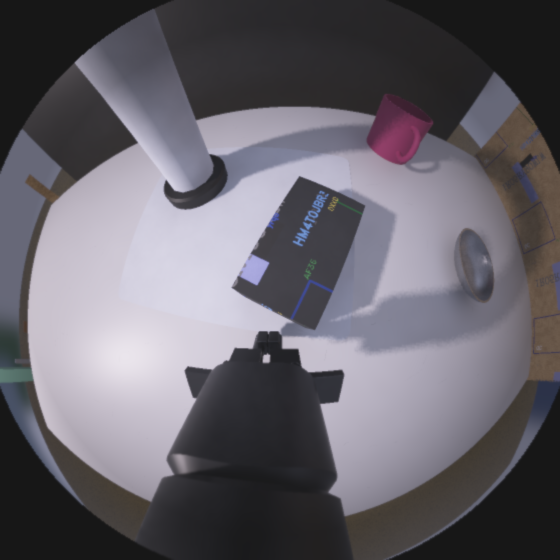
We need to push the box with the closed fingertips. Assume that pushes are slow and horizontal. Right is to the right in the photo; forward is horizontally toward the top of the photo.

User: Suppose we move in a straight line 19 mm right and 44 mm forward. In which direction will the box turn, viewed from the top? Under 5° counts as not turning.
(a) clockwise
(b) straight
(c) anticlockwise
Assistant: b

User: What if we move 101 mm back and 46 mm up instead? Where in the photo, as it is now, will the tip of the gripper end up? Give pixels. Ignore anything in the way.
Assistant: [267, 463]
